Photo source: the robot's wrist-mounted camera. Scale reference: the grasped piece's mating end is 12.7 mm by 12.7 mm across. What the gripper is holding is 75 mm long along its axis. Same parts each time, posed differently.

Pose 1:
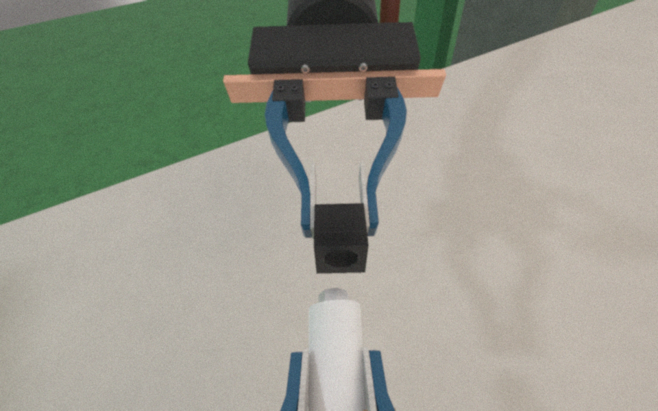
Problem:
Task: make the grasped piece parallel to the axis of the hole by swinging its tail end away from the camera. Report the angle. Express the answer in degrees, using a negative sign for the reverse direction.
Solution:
2
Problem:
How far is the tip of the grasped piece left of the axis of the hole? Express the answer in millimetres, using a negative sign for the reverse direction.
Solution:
3.6
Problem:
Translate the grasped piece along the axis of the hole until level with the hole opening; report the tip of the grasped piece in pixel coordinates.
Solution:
(333, 271)
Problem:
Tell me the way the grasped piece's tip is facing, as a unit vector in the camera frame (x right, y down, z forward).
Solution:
[-0.01, -0.74, 0.68]
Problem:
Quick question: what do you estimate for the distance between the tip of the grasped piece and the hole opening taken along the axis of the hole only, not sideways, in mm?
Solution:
11.5 mm

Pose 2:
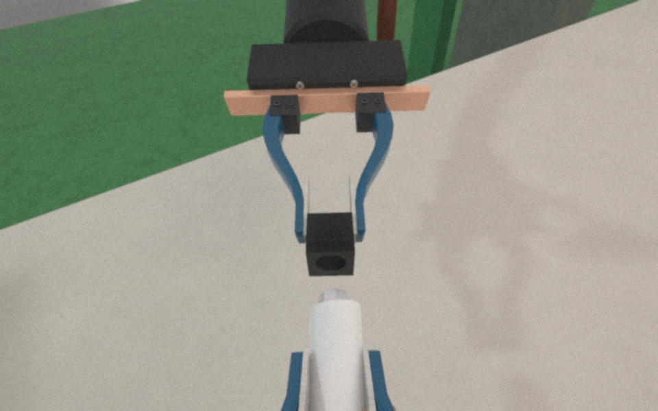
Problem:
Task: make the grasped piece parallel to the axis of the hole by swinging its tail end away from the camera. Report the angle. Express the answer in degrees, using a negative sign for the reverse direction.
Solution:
4
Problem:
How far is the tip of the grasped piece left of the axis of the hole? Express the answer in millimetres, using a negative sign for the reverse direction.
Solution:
-1.4
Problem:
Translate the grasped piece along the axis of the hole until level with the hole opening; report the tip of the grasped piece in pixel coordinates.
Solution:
(333, 261)
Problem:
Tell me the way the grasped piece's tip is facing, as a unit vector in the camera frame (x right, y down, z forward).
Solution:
[-0.01, -0.71, 0.70]
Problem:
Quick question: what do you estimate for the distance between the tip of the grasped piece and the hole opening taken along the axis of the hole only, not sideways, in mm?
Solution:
17.6 mm

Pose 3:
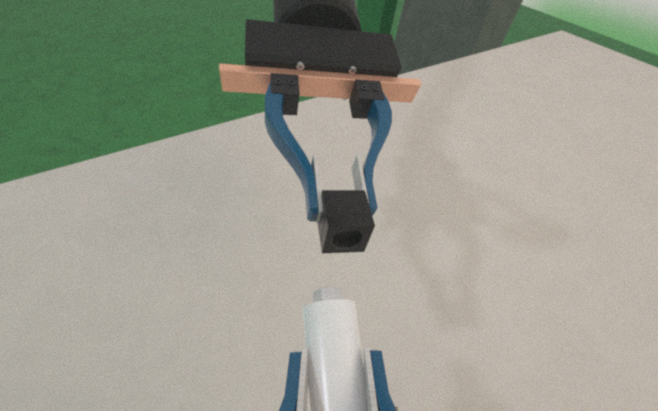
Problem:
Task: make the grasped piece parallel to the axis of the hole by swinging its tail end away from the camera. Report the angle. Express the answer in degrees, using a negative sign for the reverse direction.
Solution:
-4
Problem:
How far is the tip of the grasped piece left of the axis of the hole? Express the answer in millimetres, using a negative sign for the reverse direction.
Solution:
13.3
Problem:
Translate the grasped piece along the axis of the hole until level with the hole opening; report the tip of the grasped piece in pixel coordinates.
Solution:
(320, 240)
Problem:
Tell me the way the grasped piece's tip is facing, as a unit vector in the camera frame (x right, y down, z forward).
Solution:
[-0.10, -0.81, 0.58]
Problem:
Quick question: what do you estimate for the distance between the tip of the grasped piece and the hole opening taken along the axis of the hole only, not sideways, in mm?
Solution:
27.0 mm

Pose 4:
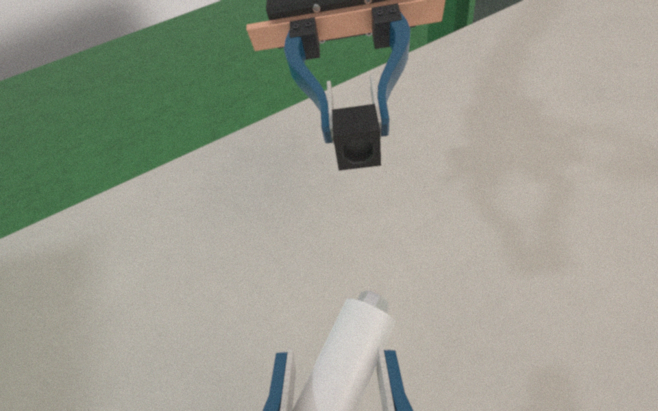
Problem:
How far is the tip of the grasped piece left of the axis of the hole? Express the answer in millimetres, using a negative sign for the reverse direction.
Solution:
-0.2
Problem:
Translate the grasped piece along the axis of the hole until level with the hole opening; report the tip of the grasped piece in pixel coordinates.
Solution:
(362, 186)
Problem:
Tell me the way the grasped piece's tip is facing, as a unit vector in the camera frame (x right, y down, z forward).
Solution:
[0.47, -0.70, 0.53]
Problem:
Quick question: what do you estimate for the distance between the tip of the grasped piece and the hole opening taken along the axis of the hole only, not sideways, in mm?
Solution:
67.5 mm
